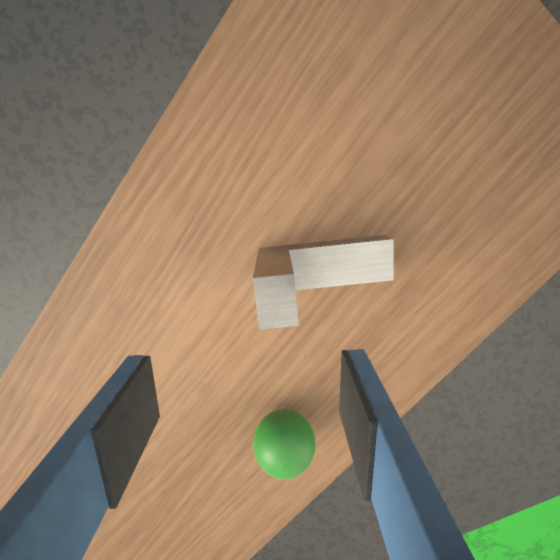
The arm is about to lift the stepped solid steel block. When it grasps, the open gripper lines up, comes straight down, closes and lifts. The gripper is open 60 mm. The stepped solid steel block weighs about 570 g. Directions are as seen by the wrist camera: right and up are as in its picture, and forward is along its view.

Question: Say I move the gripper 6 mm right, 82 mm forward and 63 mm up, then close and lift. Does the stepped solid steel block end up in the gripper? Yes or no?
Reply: No

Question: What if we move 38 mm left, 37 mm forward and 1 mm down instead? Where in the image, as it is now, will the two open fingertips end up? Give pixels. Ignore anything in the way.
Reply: [101, 360] and [237, 356]

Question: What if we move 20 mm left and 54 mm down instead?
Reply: [94, 554] and [279, 547]
